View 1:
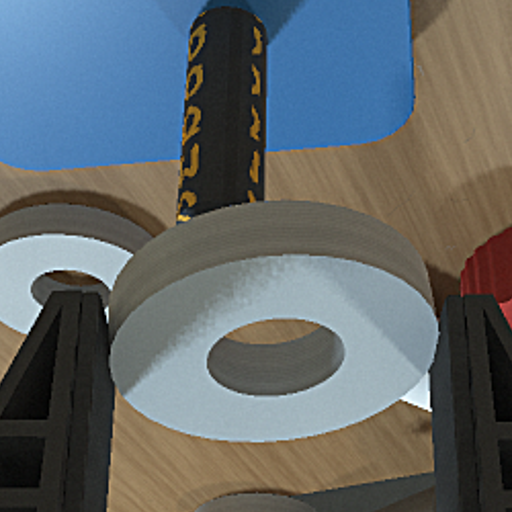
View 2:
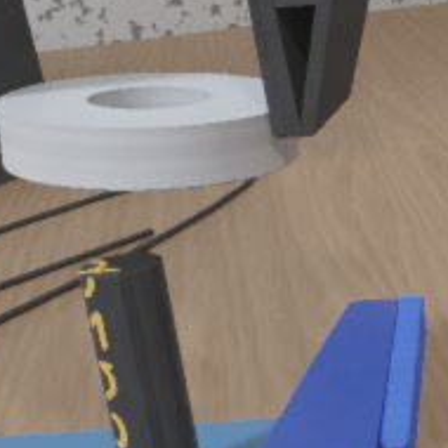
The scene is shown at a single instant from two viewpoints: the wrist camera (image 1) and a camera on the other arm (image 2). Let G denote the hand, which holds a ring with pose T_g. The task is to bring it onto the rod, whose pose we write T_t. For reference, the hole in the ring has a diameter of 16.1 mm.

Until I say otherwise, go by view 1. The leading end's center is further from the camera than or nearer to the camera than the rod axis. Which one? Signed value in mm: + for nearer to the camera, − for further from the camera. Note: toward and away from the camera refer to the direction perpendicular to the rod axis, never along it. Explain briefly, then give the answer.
View 1: leading end at [270, 305], rod at [219, 228]
View 2: leading end at [154, 156], rod at [120, 264]
Let g be the gap along the axis, d the offset away from view 1's camera, and s the offset to the right in view 1
s ≈ 6.4 mm
In view 1 it looks 8.8 mm out along the axis: 0.78 g + 0.62 d - 0.02 s = 8.8
In view 2 it looks 13.1 mm out along the axis: 0.97 g - 0.22 d - 0.13 s = 13.1
Solving: g = 13.7 mm, d = -2.9 mm
So: 2.9
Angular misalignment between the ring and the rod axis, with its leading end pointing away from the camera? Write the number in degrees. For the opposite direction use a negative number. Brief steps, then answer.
If it were straight, the ring would be seen about 55° from end-on
It's seen about 54° from end-on
Its tail end leans 55 - 54 = 1° nearer to the camera, so its leading end points further from the camera
So: 1
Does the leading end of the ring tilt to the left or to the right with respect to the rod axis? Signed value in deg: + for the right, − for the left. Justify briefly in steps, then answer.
Leading end at [270, 305]
10 mm back along its center line: [278, 376]
If it were straight, that would be at [269, 377]
The difference has a component of 8.8 px to the right
At about 8.75 px/mm, that's 8.8 / 8.75 = 1.0 mm
Its tail end leans asin(1.0 / 10) = 6° that way, so its leading end points to the left
So: -6
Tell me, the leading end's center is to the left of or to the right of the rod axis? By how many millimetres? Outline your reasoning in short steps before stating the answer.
Leading end at [270, 305], rod at [219, 228]
Gap along the axis ≈ 13.8 mm
Pushed straight on, it lands at [271, 215]
Its miss has a component of 51.2 px to the right
Scale that way ≈ 7.95 px/mm
Offset = 51.2 / 7.95 = 6.4 mm
So: right, 6.4 mm
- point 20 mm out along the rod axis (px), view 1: [213, 361]
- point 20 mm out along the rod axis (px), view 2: [90, 116]
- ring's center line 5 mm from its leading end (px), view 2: [151, 118]
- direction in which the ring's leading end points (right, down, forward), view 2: [-0.01, 0.92, 0.39]
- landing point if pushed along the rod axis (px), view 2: [173, 257]
